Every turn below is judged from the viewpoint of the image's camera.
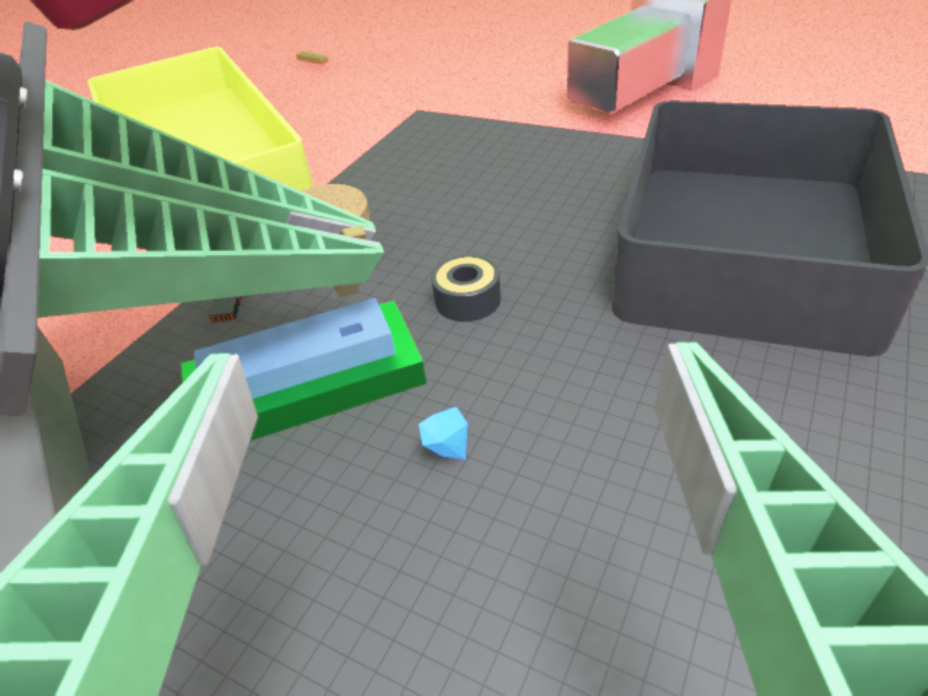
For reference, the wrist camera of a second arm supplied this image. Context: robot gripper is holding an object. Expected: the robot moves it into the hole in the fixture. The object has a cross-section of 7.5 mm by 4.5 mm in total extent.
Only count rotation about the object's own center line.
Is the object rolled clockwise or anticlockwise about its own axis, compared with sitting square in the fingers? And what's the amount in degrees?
Anticlockwise, 10.2°
